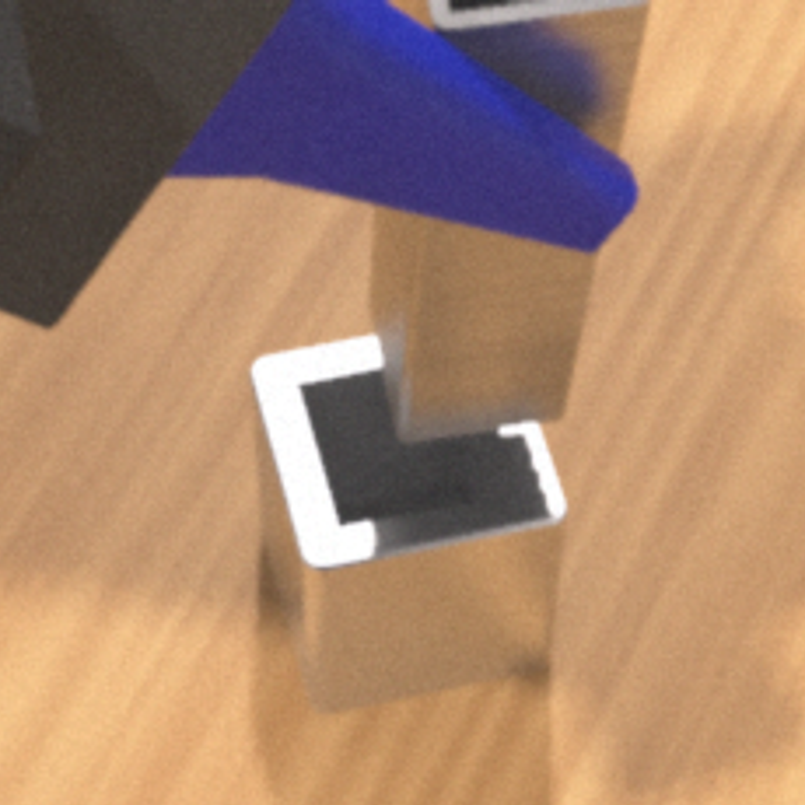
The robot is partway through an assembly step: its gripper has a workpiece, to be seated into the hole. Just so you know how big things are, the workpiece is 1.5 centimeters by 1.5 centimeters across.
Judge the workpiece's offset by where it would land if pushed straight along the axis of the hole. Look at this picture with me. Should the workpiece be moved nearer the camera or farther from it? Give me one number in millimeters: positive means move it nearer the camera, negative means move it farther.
+2.0 mm
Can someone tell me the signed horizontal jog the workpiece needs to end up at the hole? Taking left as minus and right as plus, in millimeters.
-5.1 mm
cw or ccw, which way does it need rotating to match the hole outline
ccw
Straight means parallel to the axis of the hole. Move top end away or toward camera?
away
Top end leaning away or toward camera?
toward
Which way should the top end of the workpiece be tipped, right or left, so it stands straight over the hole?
It should be tipped left.
